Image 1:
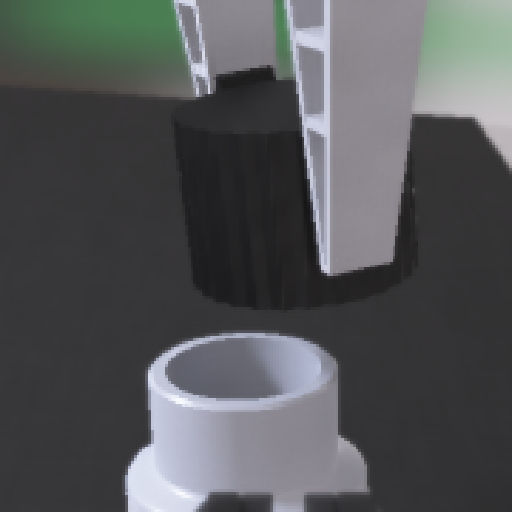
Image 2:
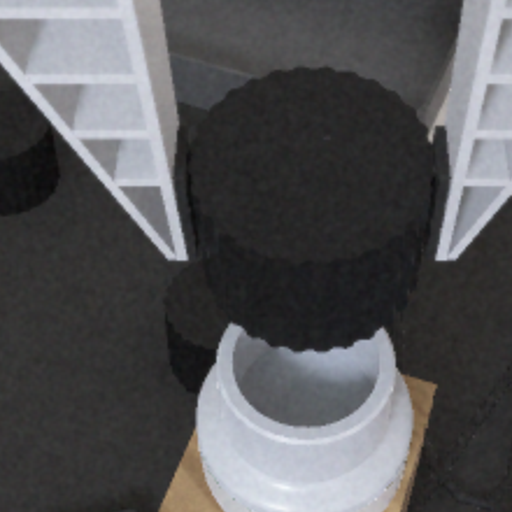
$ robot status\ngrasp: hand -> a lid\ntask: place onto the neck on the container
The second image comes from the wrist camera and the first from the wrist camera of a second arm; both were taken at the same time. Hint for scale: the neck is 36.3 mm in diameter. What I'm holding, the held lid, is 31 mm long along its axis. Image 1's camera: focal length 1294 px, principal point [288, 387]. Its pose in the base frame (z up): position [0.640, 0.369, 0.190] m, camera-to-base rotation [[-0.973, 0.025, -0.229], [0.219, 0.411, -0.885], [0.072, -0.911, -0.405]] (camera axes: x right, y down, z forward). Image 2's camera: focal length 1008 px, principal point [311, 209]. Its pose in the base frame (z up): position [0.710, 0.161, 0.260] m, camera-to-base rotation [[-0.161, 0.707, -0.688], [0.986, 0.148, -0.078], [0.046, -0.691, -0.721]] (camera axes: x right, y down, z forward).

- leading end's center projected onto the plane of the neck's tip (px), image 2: [310, 307]
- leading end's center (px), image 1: [305, 268]
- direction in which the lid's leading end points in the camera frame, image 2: [0.00, 0.57, 0.82]

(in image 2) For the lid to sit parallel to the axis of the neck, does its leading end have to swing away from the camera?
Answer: no

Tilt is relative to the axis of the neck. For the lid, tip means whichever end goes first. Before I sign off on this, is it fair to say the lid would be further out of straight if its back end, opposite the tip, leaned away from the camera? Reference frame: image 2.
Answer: No
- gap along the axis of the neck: 18.2 mm
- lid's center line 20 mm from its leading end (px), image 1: [295, 163]
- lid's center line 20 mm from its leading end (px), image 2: [311, 196]
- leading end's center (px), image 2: [311, 255]
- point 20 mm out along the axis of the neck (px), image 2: [307, 305]

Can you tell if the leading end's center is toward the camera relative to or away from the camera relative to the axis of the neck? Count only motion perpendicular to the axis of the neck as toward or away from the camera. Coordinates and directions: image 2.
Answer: away
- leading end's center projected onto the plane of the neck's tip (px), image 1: [306, 357]
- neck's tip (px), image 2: [306, 360]
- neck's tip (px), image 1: [243, 367]
